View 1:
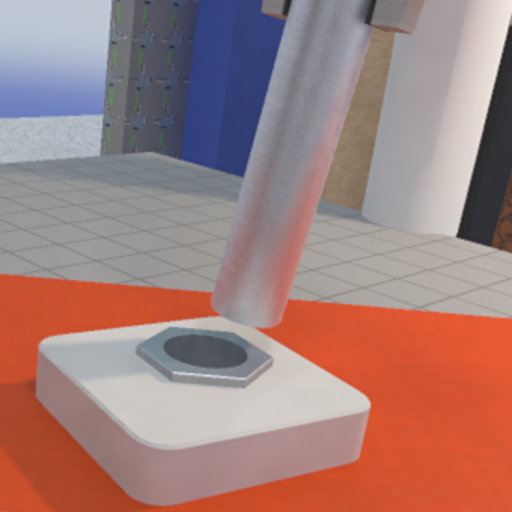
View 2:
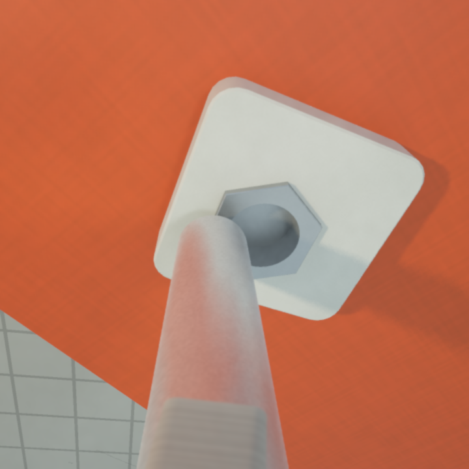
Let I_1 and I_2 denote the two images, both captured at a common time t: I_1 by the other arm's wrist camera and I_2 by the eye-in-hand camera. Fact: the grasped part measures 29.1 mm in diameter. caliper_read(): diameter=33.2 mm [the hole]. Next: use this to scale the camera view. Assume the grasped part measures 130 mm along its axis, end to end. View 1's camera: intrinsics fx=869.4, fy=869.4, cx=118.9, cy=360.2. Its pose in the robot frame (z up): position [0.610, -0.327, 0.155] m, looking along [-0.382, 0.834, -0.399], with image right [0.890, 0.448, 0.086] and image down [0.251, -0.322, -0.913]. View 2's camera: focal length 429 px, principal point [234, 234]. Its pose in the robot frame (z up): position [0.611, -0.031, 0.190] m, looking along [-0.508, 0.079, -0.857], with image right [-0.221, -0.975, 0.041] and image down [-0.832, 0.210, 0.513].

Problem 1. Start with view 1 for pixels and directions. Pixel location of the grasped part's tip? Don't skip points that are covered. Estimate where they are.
[246, 310]

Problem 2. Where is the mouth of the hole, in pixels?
[205, 350]

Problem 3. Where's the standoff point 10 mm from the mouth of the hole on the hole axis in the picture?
[208, 327]

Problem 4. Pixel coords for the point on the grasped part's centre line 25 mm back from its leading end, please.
[262, 253]

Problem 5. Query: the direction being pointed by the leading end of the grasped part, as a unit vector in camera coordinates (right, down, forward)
[-0.19, 0.86, 0.48]

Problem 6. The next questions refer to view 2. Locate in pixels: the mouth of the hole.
[262, 236]

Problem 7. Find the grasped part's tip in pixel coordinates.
[212, 247]

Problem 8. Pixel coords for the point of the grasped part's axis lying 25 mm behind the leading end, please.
[212, 276]

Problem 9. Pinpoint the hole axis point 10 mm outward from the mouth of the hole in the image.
[265, 248]

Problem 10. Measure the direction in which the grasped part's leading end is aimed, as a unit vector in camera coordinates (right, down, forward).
[-0.05, -0.39, 0.92]

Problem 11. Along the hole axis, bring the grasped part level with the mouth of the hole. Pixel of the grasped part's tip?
[212, 232]

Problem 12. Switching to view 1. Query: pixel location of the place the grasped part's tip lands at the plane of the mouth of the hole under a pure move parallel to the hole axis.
[241, 338]

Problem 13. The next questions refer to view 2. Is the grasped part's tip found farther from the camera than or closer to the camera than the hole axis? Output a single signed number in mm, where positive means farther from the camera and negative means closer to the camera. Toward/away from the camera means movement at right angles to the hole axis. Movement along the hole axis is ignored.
-4

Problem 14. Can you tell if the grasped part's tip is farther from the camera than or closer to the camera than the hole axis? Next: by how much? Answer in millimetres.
4 mm closer

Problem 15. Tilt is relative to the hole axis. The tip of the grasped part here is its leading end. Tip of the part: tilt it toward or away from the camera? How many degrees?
Toward, 8°

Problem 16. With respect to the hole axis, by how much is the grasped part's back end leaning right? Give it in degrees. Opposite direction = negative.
1

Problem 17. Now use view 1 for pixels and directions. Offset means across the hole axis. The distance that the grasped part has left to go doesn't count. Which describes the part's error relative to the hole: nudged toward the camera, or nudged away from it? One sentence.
It's nudged away from the camera.
